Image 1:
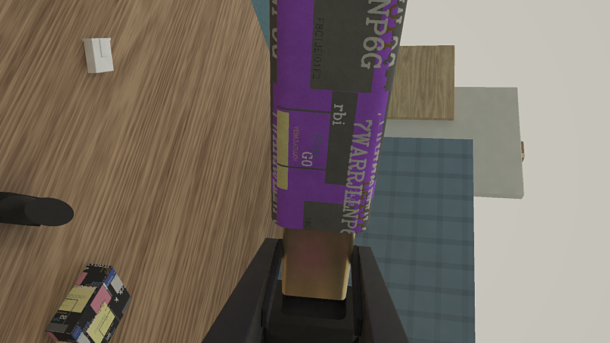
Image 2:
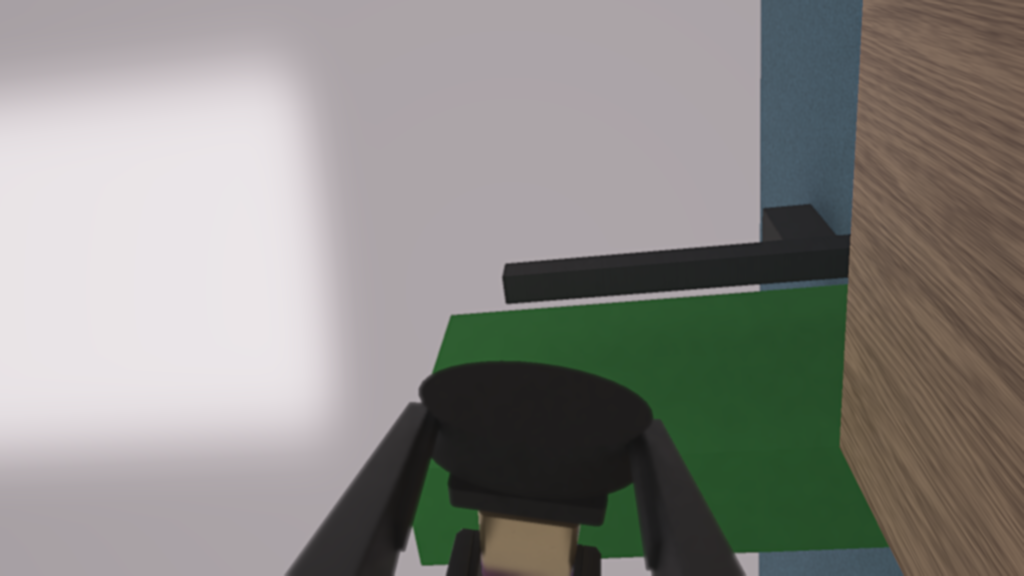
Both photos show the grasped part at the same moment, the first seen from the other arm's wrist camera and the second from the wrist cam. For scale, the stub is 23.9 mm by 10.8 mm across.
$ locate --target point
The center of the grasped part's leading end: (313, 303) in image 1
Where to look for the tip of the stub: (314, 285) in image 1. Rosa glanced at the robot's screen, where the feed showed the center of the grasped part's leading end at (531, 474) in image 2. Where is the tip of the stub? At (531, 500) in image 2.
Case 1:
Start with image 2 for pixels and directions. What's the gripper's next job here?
It's lined up and straight, so guide it straight on.

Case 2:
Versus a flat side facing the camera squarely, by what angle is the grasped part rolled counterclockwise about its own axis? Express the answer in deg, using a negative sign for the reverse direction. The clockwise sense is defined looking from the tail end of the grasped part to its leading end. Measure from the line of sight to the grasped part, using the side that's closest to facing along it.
-5.1

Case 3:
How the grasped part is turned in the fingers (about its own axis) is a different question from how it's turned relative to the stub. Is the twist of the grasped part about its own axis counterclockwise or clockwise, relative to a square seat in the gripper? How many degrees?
Clockwise, 4.1°
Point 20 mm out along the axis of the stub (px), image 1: (311, 316)
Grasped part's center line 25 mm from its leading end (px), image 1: (310, 338)
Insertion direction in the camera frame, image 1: [0.04, -0.77, -0.63]
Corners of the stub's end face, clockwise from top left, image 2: (484, 473), (584, 486), (580, 529), (476, 515)
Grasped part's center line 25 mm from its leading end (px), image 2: (533, 414)
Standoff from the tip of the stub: 11.8 mm
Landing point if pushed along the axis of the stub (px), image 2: (530, 498)
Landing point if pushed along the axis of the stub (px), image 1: (315, 284)

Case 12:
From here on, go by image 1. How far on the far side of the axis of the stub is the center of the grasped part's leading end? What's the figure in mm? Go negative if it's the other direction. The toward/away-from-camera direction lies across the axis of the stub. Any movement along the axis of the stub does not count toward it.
0.5
